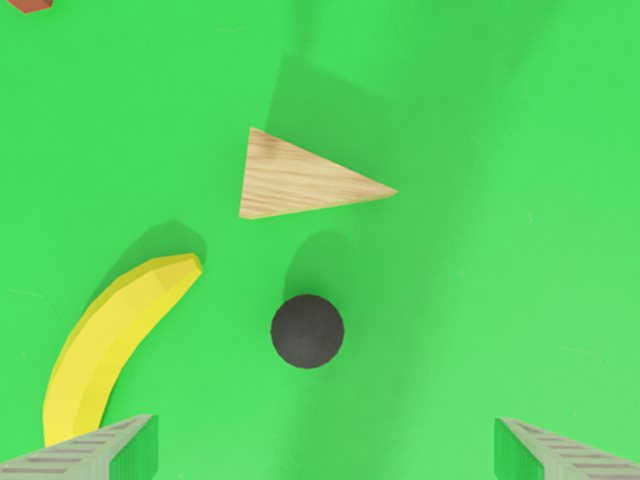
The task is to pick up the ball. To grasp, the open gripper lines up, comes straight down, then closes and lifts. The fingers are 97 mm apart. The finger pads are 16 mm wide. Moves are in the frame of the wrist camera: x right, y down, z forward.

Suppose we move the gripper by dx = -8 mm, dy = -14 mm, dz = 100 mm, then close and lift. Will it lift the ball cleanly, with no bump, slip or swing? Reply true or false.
true

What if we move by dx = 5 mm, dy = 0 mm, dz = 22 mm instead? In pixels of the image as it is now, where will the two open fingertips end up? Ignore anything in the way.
(194, 414) and (483, 417)

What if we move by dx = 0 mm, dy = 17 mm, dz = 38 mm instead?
(193, 445) and (456, 448)

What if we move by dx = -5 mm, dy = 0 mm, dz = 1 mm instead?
(143, 440) and (475, 443)

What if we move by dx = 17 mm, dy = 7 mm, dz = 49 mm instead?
(243, 407) and (492, 409)

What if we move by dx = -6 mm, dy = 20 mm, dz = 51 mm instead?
(187, 439) and (433, 441)
